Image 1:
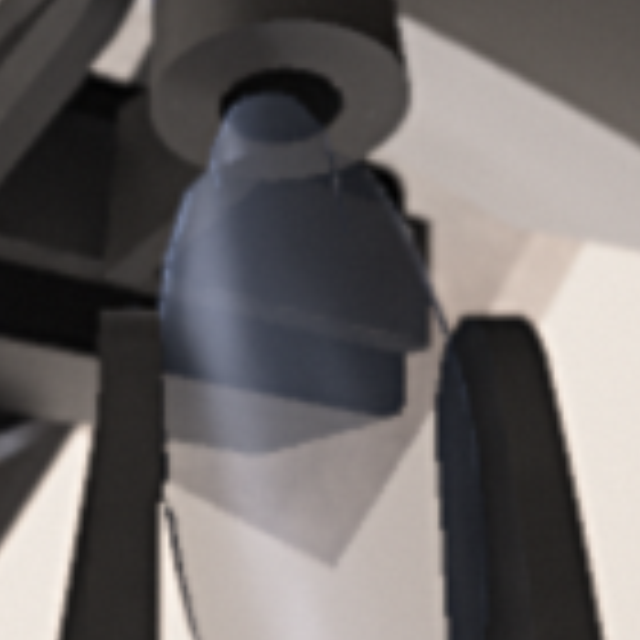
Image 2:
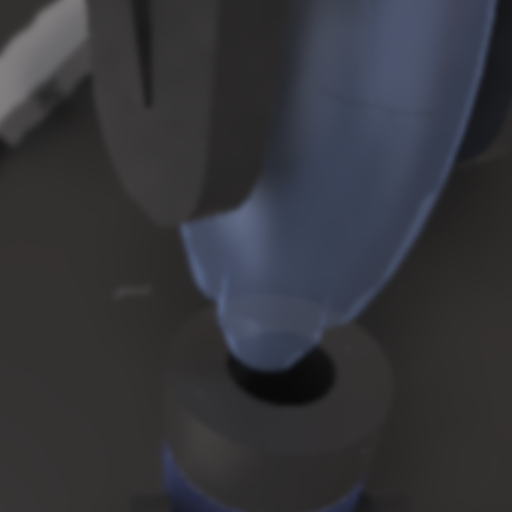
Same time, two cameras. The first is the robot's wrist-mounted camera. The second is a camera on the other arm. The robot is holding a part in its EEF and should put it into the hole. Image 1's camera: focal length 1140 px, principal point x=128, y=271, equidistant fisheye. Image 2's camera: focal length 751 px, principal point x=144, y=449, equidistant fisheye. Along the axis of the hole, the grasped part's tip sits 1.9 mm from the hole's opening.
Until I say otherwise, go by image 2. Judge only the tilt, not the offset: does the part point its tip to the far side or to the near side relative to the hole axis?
near side
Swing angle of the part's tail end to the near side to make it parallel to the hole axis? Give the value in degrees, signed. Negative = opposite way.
+3.0
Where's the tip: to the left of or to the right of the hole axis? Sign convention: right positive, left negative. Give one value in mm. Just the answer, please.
-1.9
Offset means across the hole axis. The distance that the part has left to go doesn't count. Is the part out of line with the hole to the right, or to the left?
left
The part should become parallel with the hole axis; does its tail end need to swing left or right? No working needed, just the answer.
left
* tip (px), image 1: x=265, y=117
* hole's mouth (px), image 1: x=281, y=107
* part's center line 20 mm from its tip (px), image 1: x=303, y=354
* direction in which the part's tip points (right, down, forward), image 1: [-0.07, -0.87, 0.48]
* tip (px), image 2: x=263, y=347
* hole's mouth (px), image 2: x=282, y=366
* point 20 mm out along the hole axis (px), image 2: x=314, y=170
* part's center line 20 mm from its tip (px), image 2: x=309, y=142
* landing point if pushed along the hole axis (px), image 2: x=261, y=363
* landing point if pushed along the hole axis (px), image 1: x=263, y=97
